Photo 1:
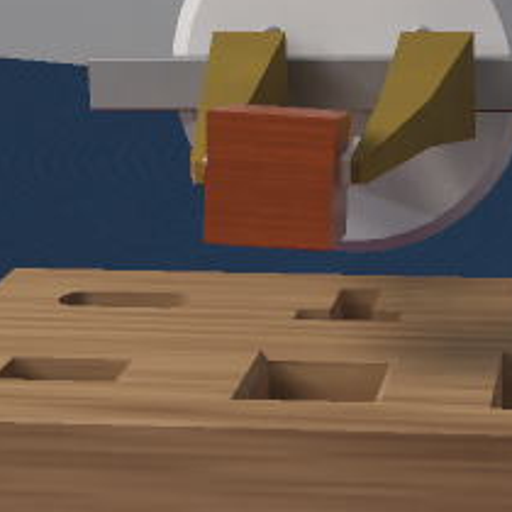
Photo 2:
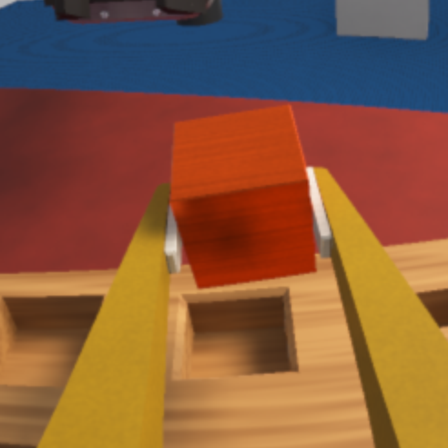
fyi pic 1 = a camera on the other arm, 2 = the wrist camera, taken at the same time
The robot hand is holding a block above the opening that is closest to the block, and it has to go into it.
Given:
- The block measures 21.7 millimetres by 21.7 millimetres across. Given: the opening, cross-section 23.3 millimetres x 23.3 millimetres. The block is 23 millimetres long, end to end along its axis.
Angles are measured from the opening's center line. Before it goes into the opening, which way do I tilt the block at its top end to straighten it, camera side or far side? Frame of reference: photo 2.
Far side
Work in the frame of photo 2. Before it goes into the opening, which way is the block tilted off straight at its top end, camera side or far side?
Camera side
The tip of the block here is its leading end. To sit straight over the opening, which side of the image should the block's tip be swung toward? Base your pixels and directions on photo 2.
Left
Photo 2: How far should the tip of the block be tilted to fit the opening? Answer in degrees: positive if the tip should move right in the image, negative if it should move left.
-3.6°
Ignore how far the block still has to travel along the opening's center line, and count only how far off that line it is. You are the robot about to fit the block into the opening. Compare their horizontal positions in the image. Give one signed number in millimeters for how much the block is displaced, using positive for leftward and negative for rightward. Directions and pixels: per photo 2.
-6.2 mm
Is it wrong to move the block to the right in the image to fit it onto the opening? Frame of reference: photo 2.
Yes
